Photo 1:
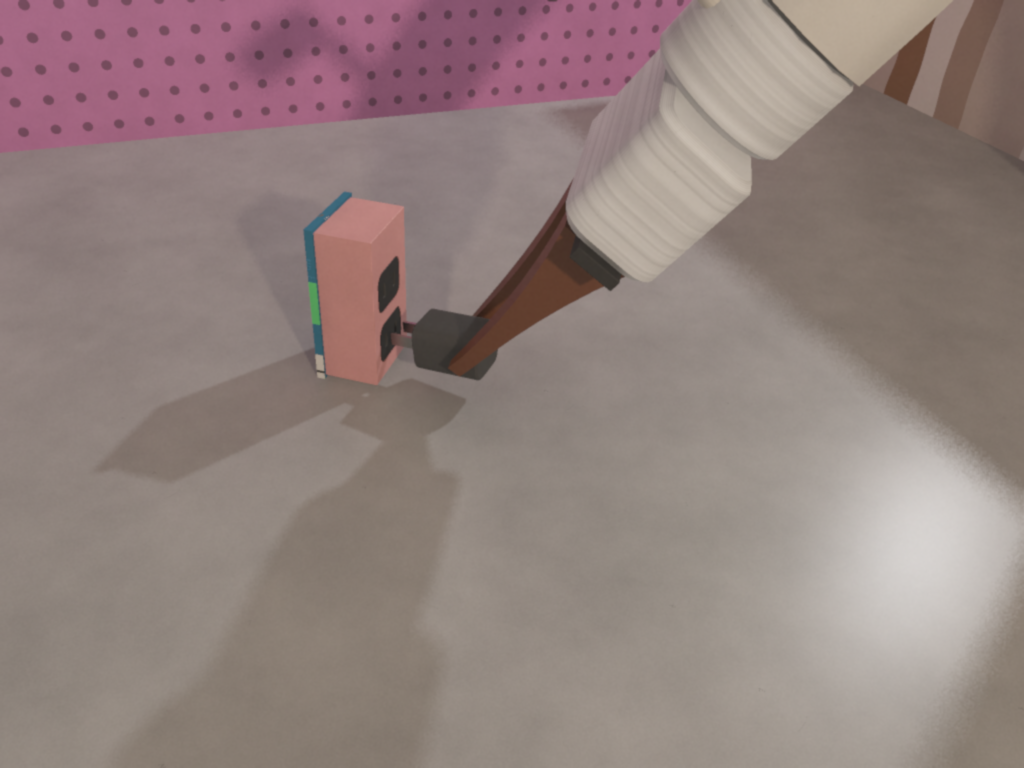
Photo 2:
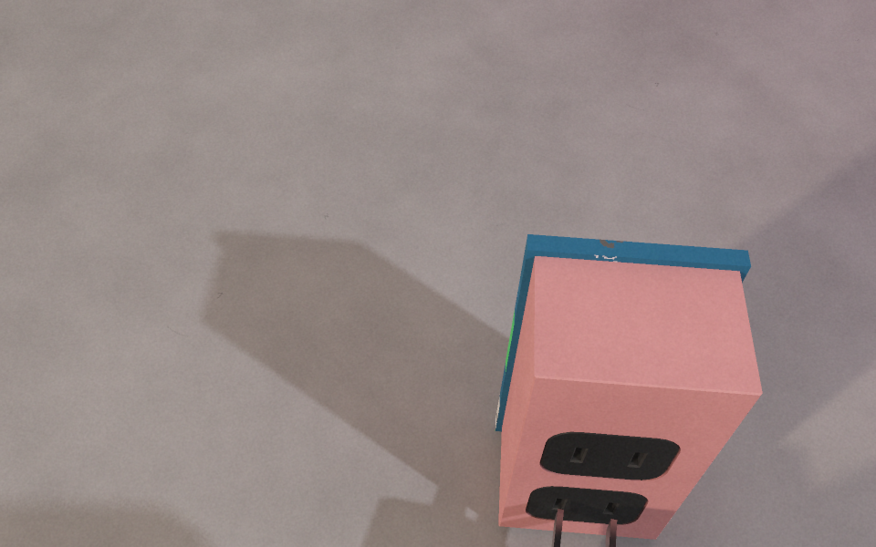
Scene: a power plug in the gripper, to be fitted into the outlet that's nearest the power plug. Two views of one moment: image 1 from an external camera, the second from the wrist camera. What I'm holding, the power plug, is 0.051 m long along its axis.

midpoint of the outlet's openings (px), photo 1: (390, 333)
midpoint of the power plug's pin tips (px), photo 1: (397, 332)
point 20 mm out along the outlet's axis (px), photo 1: (427, 341)
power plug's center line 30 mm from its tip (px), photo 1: (449, 342)
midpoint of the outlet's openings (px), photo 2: (585, 506)
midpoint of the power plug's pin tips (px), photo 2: (585, 518)
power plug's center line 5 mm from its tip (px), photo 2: (583, 538)
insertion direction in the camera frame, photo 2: [0.08, -0.80, 0.60]
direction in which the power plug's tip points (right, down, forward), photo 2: [0.20, -0.73, 0.66]
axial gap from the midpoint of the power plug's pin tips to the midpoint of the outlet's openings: 4 mm
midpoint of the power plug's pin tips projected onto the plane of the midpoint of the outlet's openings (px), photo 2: (584, 503)
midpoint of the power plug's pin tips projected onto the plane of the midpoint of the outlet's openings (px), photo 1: (390, 330)
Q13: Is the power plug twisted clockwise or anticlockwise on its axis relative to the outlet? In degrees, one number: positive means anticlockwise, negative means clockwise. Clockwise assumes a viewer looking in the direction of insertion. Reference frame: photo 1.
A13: 1
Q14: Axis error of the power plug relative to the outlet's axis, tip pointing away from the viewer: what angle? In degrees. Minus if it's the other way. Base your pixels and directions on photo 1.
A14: 9
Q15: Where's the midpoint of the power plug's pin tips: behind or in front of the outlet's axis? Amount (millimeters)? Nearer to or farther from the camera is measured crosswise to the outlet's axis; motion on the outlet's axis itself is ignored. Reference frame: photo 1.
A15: in front, 2 mm
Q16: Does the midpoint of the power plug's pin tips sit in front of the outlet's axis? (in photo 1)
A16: yes
